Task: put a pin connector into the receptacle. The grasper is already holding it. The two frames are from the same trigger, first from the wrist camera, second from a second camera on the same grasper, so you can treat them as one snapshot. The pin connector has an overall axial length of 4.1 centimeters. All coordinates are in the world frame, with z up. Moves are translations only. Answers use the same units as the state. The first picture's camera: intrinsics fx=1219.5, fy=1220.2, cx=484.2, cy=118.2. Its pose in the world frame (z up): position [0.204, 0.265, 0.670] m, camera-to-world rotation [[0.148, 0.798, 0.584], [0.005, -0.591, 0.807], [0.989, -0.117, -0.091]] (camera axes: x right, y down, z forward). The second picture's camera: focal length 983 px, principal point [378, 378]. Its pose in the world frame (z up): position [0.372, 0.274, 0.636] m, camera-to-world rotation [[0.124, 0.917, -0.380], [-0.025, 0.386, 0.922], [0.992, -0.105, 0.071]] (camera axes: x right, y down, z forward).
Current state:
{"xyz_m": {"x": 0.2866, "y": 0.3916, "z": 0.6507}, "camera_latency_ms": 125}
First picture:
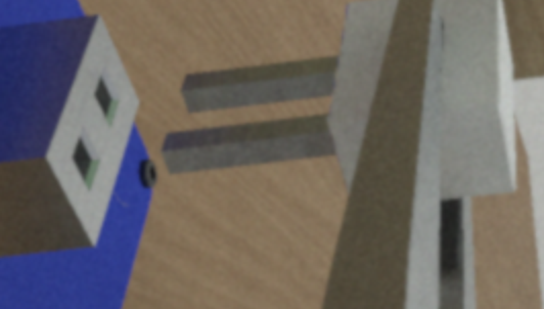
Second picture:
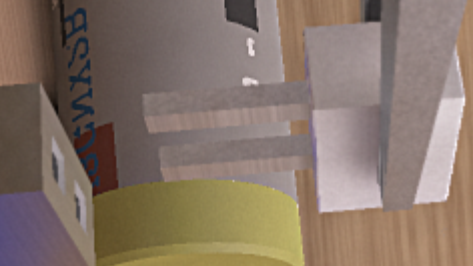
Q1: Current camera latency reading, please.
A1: 125 ms
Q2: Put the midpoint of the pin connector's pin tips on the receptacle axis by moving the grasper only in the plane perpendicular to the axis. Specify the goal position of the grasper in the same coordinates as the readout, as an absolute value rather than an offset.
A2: {"x": 0.2894, "y": 0.3970, "z": 0.6507}
